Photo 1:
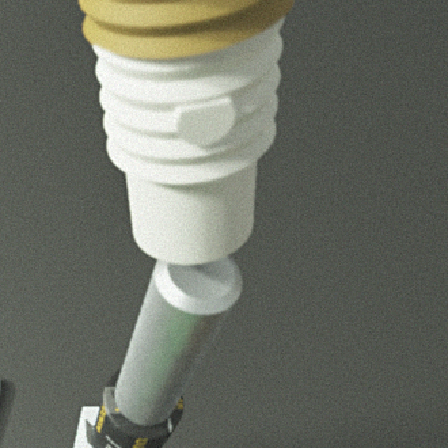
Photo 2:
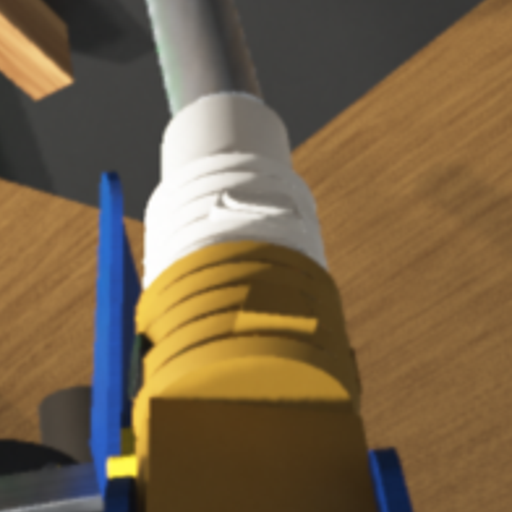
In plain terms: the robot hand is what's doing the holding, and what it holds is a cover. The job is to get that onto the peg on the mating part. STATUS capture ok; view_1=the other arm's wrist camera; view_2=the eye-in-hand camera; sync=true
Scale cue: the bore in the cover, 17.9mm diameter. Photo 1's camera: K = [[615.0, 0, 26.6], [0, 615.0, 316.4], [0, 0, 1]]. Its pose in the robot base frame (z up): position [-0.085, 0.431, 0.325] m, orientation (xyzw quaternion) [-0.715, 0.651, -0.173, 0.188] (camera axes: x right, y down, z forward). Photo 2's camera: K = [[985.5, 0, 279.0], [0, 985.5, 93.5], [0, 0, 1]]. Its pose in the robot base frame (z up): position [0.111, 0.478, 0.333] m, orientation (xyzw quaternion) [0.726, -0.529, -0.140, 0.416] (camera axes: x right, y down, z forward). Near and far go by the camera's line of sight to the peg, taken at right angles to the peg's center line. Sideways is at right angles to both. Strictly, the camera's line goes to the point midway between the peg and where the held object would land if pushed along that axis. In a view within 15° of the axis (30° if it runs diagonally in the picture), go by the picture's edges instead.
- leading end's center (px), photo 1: (191, 225)
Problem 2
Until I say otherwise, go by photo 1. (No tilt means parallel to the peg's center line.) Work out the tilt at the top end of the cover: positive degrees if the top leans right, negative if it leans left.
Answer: -17°
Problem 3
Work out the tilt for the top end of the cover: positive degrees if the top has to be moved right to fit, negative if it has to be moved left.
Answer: +17°
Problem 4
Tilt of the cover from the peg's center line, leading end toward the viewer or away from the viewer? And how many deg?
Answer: toward, 7 degrees
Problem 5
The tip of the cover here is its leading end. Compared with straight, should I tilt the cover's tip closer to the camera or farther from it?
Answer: Farther from the camera.
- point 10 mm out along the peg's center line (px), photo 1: (214, 240)
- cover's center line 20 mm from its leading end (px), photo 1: (188, 133)
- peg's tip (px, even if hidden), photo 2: (224, 130)
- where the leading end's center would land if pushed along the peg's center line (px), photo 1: (182, 249)
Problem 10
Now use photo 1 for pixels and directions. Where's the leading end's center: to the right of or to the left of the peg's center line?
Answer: left
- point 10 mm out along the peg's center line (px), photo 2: (235, 174)
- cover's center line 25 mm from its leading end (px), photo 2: (234, 242)
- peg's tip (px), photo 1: (200, 271)
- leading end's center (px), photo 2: (226, 145)
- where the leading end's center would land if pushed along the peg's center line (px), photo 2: (217, 111)
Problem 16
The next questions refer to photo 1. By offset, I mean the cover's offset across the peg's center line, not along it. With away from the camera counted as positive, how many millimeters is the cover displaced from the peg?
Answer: 3.6 mm
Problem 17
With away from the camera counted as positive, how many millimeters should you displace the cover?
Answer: -3.6 mm
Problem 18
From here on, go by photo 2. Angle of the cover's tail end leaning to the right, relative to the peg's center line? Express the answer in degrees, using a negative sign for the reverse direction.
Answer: -6
